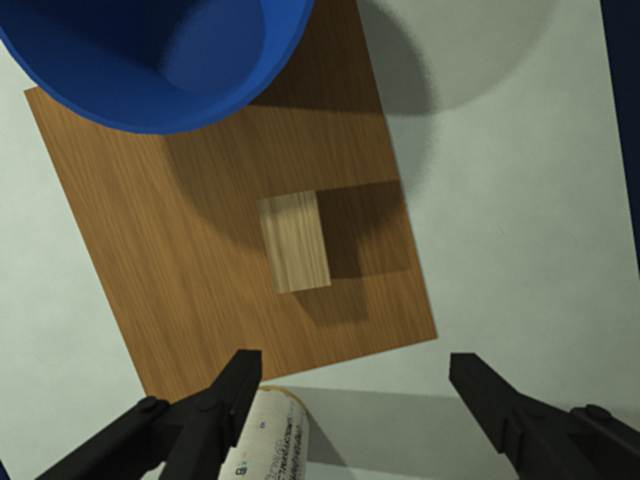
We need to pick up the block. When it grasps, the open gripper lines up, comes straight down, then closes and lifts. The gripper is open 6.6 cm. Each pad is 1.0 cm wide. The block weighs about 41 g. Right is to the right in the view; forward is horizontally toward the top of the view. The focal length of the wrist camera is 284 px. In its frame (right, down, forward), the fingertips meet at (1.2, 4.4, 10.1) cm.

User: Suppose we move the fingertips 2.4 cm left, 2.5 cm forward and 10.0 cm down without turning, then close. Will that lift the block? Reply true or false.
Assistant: true

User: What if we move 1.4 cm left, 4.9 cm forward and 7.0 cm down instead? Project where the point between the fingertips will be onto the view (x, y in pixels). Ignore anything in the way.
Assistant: (320, 214)

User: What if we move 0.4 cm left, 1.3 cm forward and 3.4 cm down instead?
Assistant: (339, 296)

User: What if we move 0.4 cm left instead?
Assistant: (344, 364)

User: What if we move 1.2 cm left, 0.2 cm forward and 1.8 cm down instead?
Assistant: (321, 335)

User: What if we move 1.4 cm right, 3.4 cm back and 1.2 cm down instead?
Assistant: (384, 424)

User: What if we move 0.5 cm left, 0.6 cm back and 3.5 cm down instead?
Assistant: (336, 333)

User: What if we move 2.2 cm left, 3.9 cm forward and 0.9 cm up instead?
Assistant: (287, 260)
